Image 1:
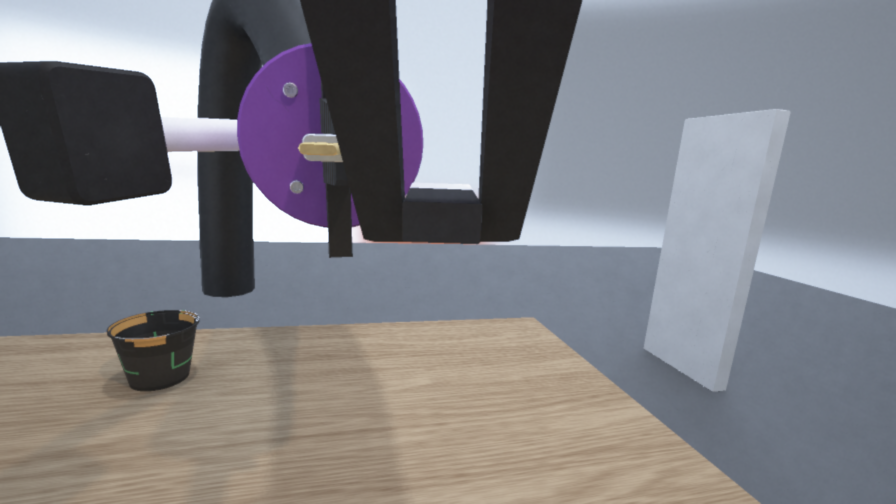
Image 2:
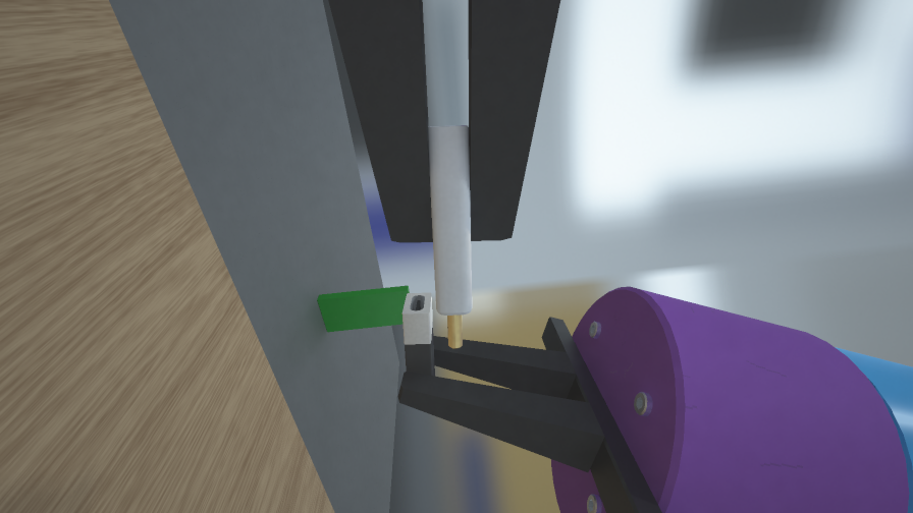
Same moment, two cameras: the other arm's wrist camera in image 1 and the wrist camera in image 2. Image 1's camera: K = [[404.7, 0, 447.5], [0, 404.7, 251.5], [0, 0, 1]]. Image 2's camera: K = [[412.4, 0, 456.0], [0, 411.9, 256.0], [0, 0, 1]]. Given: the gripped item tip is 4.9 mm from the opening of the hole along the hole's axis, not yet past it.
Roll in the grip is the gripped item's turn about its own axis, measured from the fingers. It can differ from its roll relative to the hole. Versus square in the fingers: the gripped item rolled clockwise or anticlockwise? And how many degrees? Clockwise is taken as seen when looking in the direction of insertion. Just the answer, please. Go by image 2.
0°

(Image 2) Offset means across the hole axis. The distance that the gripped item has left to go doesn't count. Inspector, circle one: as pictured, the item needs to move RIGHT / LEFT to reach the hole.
Left

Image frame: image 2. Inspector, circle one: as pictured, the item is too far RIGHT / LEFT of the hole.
Right

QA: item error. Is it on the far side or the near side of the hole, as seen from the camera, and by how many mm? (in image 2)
Near side, 26.9 mm

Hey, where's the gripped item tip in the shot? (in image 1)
(317, 149)

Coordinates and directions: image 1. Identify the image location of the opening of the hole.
(440, 198)

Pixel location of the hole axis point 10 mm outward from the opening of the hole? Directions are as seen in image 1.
(440, 192)

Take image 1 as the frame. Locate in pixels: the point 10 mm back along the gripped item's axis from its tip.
(329, 148)

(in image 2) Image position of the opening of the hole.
(417, 302)

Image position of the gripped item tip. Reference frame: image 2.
(455, 337)

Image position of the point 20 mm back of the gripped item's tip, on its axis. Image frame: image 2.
(451, 230)

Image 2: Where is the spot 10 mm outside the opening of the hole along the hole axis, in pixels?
(415, 264)

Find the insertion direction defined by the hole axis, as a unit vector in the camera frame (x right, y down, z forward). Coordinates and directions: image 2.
[0.02, 0.95, 0.31]

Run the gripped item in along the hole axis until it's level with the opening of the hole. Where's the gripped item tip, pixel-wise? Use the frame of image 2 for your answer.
(455, 361)

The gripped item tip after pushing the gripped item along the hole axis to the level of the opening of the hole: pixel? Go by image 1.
(311, 150)
